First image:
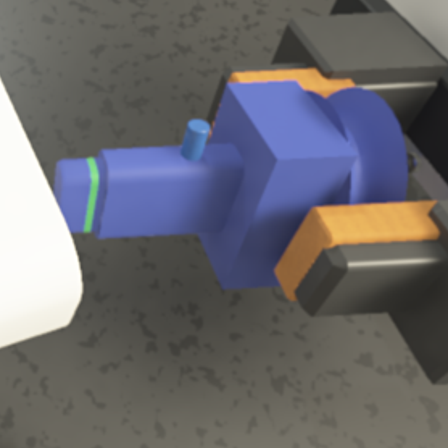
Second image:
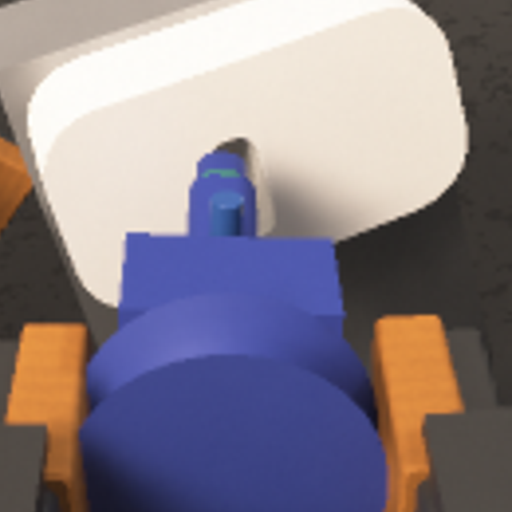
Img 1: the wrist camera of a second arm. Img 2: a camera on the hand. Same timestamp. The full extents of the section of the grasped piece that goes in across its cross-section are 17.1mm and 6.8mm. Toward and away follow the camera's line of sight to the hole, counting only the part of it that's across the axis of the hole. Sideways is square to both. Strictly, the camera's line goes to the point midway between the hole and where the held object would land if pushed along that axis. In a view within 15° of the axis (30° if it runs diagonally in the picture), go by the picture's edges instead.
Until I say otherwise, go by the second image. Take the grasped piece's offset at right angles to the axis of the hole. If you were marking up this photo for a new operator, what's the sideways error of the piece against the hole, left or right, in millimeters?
Left, 3.7 mm
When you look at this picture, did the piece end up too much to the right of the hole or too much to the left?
left
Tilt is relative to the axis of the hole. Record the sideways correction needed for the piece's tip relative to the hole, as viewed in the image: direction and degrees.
Left, 15°
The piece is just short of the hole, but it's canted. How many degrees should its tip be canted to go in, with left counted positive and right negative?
+15°
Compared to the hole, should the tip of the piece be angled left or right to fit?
Left.
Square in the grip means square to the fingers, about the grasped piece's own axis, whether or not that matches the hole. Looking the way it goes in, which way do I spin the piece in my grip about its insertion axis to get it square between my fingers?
Counterclockwise
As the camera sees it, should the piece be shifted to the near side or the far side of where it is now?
the far side
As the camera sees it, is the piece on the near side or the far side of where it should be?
the near side
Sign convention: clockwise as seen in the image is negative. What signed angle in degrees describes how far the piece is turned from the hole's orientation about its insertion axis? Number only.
-17
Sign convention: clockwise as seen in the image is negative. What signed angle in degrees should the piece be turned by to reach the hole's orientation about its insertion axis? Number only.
17
